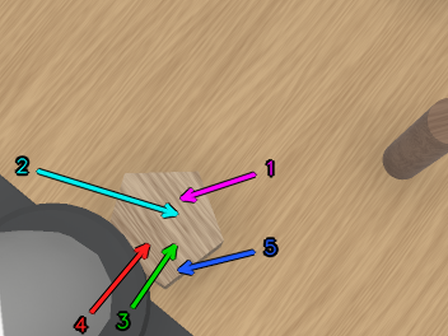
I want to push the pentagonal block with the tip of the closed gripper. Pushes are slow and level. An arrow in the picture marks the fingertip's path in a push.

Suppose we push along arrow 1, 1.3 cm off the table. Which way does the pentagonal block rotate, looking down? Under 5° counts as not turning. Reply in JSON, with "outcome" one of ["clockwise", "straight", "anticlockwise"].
{"outcome": "anticlockwise"}
